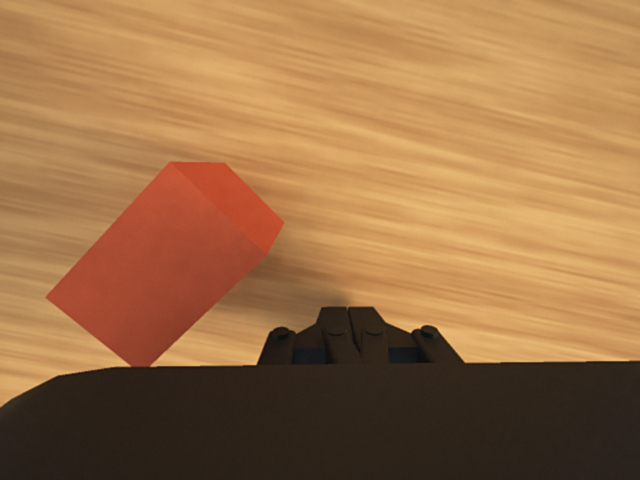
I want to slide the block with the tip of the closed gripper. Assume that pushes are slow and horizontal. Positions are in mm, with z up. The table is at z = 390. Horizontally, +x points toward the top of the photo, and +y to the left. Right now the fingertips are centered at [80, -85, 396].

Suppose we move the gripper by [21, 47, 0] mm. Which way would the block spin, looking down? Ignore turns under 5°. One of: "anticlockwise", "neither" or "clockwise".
clockwise
